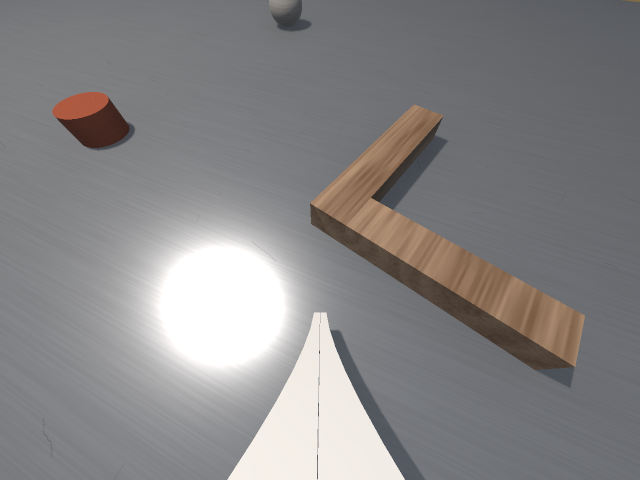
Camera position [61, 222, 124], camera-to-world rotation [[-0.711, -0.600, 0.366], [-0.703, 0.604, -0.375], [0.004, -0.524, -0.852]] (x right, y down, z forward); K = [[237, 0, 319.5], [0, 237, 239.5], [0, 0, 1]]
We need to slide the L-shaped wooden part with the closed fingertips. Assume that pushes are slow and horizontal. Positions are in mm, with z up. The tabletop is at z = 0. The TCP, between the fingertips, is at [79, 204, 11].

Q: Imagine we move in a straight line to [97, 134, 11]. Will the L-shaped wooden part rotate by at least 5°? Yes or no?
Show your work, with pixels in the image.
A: The push goes from [320, 321] to [380, 214].
In the image, it goes mostly up.
The center of mass is at [406, 206].
The push's line passes left of the center of mass.
Pushing up, left of the center of mass, turns it clockwise.
Answer: Yes
